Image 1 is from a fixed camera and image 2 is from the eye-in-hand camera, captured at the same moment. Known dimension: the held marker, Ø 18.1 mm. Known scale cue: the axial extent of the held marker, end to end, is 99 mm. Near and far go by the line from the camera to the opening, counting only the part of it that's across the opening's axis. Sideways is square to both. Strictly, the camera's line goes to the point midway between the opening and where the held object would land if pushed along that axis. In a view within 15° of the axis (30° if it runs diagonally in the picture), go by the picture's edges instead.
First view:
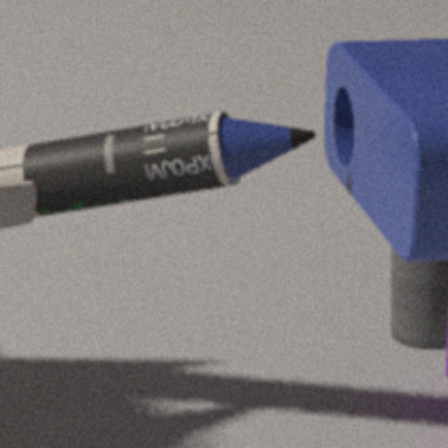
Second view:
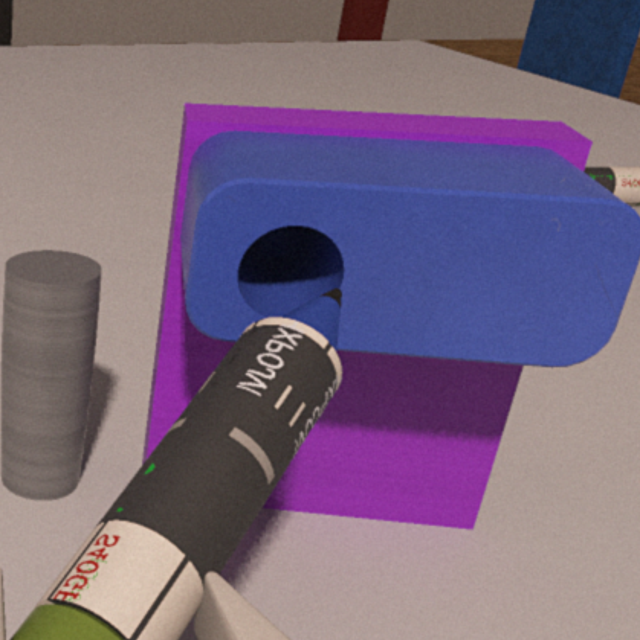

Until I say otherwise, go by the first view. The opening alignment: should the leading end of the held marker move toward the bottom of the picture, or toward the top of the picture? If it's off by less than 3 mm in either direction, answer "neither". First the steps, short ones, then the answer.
Leading end at [314, 134], opening at [343, 126]
Gap along the axis ≈ 9.3 mm
Pushed straight in, it lands at [351, 133]
Its miss has a component of 6.8 px toward the bottom of the picture
Scale that way ≈ 4.15 px/mm
Offset = 6.8 / 4.15 = 1.6 mm
=> neither
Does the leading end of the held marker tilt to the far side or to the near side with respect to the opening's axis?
near side
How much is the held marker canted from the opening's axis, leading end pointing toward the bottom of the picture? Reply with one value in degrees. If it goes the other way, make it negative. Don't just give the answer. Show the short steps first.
Leading end at [314, 134]
50 mm back along its center line: [124, 166]
If it were straight, that would be at [111, 142]
The difference has a component of 24.5 px toward the bottom of the picture
At about 4.19 px/mm, that's 24.5 / 4.19 = 5.8 mm
Its rear end leans asin(5.8 / 50) = 7° that way, so its leading end points toward the top of the picture
=> -7
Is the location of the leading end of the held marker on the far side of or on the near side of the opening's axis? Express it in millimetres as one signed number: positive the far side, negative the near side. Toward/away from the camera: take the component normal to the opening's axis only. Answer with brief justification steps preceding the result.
The first view: leading end at [314, 134], opening at [343, 126]
The second view: leading end at [337, 292], opening at [290, 274]
Let g be the gap along the axis, d the offset away from the first view's camera, and s the offset downward in the first view
s ≈ 1.6 mm
In the first view it looks 7.2 mm out along the axis: 0.96 g + 0.27 d = 7.2
In the second view it looks 6.7 mm across the axis (right is positive): -0.99 d - 0.13 s = 6.7
Solving: g = 9.5 mm, d = -7.0 mm
=> -7.0
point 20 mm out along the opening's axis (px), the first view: [265, 129]
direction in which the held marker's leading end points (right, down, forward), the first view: [0.96, -0.11, -0.25]
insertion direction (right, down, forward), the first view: [0.95, -0.10, 0.29]
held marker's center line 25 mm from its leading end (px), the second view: [281, 371]
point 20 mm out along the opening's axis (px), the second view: [304, 315]
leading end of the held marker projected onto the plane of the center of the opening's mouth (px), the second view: [329, 273]
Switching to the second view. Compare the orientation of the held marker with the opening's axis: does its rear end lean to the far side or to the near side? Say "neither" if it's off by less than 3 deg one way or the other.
neither
